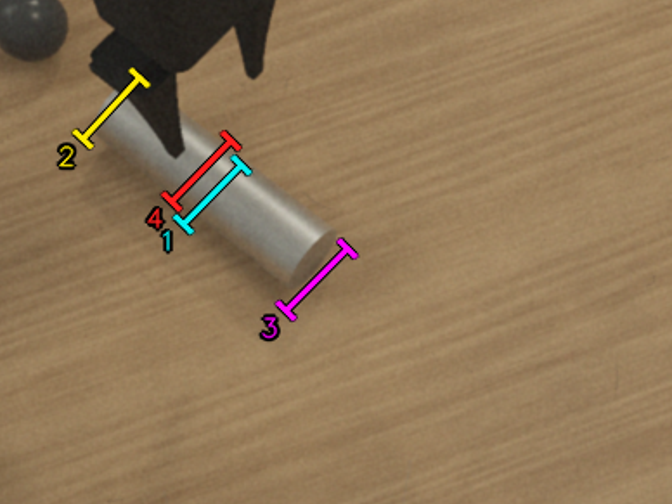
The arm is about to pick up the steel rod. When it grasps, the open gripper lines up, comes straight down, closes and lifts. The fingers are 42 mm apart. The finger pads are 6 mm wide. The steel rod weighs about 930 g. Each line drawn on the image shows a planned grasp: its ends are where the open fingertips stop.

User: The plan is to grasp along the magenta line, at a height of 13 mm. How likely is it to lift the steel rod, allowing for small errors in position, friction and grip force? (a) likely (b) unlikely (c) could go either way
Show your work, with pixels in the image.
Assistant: Open fingertips: [286, 310] and [347, 248]
Way in: clear.
Between the pads: nothing. They close 3 mm to the side of it.
Answer: b
